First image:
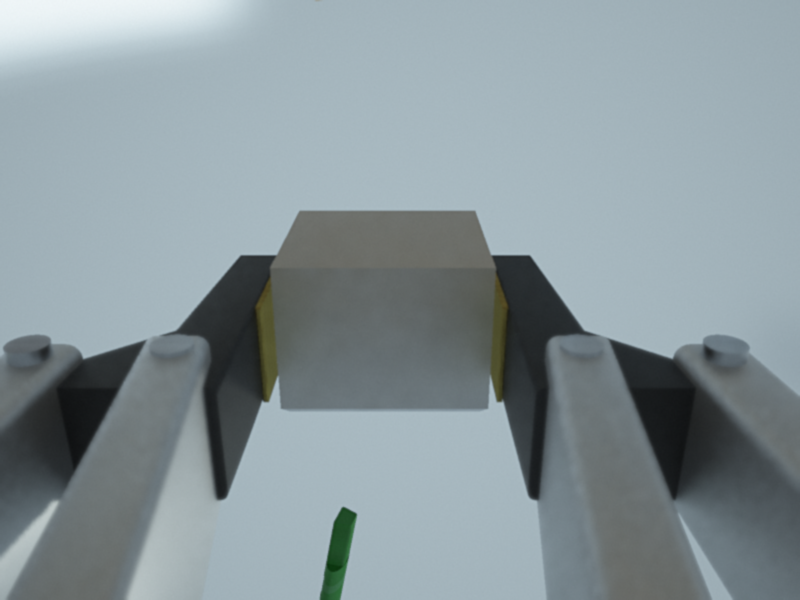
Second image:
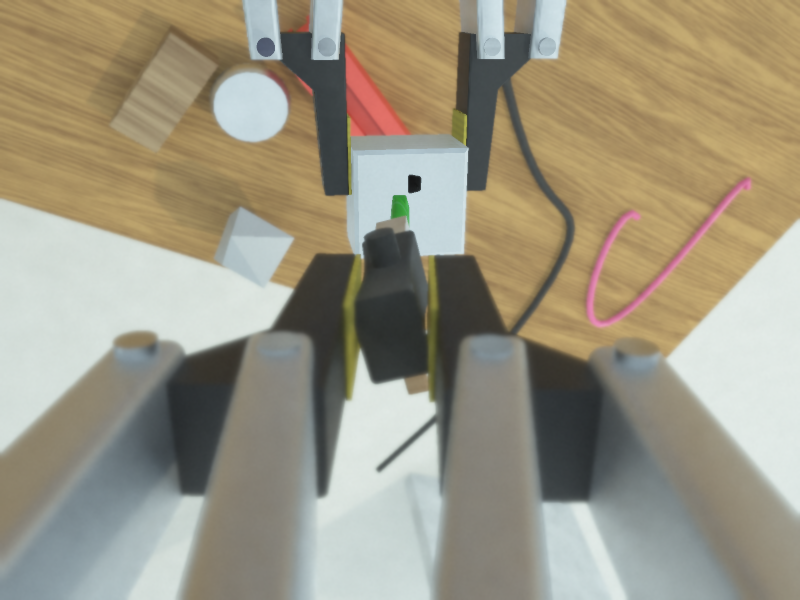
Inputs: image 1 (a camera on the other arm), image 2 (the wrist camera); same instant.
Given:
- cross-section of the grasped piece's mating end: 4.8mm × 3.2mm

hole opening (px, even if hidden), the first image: (390, 385)
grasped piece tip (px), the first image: (346, 516)
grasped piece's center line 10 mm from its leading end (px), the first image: (337, 561)
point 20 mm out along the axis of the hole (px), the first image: (391, 487)
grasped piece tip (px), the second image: (401, 203)
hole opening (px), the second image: (414, 183)
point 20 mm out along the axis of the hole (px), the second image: (429, 202)
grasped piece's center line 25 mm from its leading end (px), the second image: (399, 235)
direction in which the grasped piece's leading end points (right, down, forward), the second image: [0.02, -0.39, 0.92]
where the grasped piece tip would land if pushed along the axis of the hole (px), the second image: (385, 179)
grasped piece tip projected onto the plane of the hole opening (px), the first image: (341, 389)
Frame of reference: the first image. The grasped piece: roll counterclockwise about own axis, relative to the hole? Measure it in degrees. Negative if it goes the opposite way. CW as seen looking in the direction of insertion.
14.8
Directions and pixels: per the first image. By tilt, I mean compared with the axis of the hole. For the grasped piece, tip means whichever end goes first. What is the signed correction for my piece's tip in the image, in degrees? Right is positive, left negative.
-10.6°
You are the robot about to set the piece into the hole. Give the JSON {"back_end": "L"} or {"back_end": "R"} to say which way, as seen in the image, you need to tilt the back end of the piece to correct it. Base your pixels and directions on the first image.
{"back_end": "R"}
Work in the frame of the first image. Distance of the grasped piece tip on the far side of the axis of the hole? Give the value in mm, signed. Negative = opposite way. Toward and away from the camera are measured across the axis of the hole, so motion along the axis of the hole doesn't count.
-0.9
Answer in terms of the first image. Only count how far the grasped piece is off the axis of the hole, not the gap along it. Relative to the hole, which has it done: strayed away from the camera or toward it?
toward
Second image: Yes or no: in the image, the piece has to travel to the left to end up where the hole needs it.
No
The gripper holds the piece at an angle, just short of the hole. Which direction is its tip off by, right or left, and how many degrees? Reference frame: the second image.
Right, 10.6 degrees
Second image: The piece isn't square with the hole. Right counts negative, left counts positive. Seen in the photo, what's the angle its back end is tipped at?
10.6°
